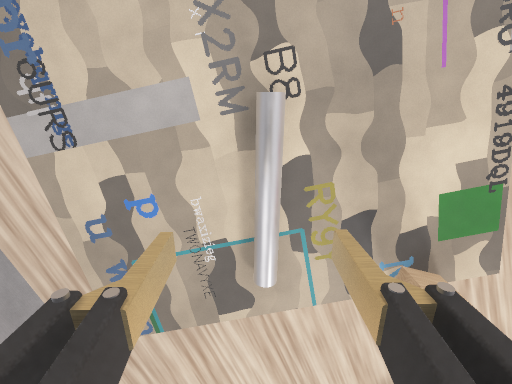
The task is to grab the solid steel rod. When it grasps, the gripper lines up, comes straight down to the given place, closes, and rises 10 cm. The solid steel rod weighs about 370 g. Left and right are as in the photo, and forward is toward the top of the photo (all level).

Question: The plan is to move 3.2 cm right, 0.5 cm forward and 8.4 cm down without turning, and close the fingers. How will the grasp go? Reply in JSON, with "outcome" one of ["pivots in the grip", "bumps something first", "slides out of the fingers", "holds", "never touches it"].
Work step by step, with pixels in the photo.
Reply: Open fingertips: [245, 184] and [341, 183]
Their height above the table: 0.5 cm
Way in: clear.
The fingers overlap it by 1.5 cm from their tips.
Width at the pads: 2.0 cm
Once gripped, the pads press on it head-on.
Weight: about 370 g
Center of mass: [267, 197], 0.9 cm horizontally from the middle of where it's gripped
The pads can hold that.
Answer: {"outcome": "holds"}

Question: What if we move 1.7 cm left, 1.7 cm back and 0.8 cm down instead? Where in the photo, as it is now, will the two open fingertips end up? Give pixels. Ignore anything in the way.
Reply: [149, 268] and [292, 266]

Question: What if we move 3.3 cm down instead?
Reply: [190, 217] and [316, 216]

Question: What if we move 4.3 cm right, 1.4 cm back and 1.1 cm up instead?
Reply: [267, 285] and [431, 283]

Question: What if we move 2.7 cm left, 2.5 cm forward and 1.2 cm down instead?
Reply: [119, 188] and [274, 186]

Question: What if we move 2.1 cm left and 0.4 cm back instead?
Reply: [130, 253] and [287, 251]

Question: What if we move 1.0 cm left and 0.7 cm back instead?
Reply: [156, 259] and [311, 257]

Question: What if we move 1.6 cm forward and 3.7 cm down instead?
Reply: [189, 189] and [316, 187]

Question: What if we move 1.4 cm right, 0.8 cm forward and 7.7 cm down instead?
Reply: [221, 183] and [321, 182]
